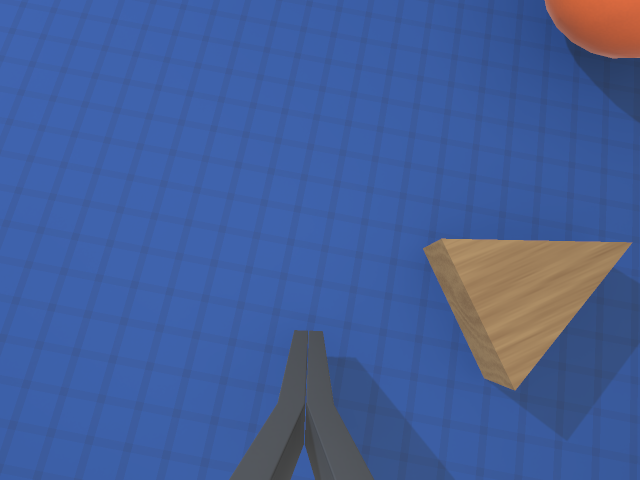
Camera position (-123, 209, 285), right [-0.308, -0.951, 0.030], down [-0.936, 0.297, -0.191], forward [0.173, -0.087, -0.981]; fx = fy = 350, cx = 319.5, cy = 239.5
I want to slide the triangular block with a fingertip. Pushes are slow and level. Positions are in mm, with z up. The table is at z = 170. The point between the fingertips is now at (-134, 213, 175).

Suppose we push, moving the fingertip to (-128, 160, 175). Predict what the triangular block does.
It slides, and turns clockwise by about 20° (seen from above).
